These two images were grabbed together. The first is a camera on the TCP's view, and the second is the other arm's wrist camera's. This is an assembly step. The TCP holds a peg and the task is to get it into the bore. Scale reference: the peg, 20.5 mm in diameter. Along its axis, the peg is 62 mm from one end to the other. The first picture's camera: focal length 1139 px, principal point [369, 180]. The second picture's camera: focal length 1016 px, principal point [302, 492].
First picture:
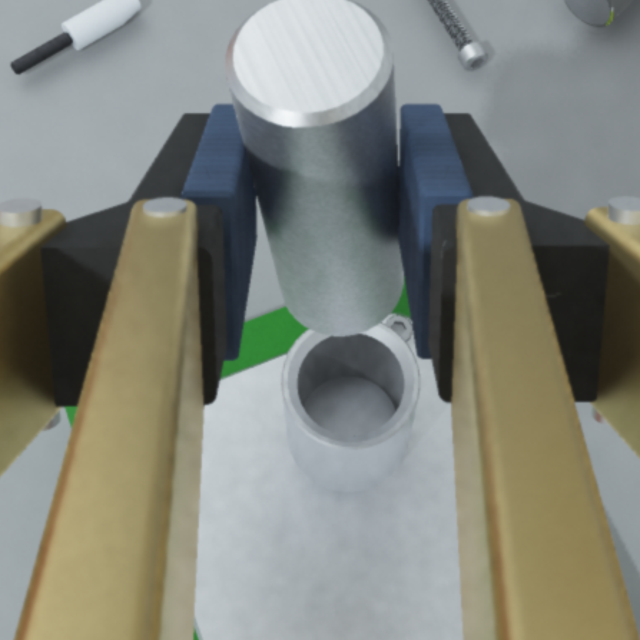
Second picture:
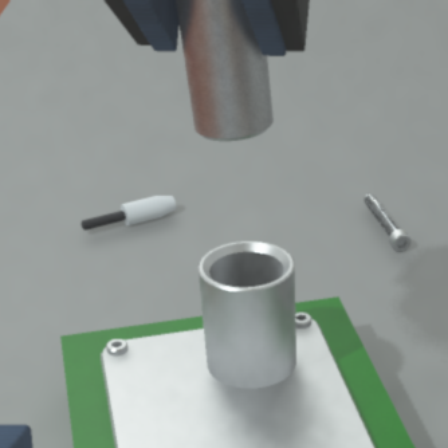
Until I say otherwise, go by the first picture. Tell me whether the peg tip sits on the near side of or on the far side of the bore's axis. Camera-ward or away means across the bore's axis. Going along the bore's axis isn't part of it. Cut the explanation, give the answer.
Far side
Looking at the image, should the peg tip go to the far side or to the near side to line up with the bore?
Near side
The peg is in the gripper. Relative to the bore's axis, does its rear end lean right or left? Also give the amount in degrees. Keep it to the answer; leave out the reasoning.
Left, 4.5°
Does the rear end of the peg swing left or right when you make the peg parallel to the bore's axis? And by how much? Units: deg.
Right, 4.5°
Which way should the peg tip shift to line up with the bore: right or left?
Right
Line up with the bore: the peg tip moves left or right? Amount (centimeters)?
Right, 0.22 cm
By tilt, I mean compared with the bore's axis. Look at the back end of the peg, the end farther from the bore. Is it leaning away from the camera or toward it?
Away
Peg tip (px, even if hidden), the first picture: [342, 282]
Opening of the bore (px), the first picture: [350, 379]
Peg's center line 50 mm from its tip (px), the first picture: [316, 108]
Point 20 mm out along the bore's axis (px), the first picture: [352, 342]
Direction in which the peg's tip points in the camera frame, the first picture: [0.05, 0.52, 0.85]
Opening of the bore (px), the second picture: [246, 264]
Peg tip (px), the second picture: [234, 128]
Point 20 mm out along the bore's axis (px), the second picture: [242, 197]
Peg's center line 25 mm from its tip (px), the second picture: [221, 25]
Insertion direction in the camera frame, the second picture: [0.01, 0.74, 0.68]
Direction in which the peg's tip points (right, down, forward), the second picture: [0.08, 0.77, 0.63]
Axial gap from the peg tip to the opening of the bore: 3.69 cm
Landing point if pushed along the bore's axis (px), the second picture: [242, 256]
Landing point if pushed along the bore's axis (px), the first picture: [340, 359]
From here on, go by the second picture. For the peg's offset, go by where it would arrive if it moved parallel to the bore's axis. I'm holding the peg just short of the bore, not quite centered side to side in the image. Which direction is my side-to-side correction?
Rightward.
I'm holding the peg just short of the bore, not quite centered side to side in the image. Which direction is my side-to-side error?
Leftward.
